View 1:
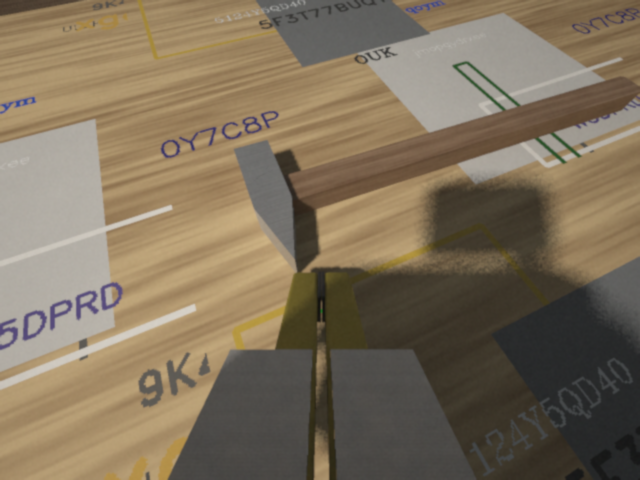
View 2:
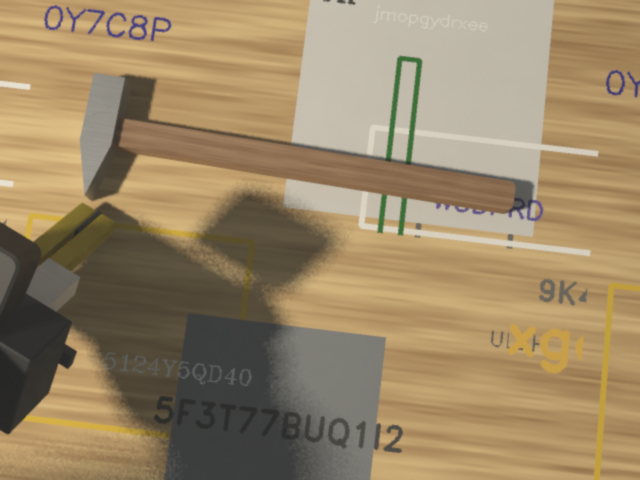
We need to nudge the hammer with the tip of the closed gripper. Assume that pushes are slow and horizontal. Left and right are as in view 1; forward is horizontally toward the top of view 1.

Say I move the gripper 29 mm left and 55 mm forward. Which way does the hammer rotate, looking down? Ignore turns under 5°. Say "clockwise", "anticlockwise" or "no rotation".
clockwise

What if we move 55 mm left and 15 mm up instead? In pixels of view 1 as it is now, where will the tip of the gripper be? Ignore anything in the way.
[193, 270]

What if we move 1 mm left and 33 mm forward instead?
[318, 222]

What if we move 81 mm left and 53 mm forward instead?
[177, 193]

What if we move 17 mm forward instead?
[321, 250]
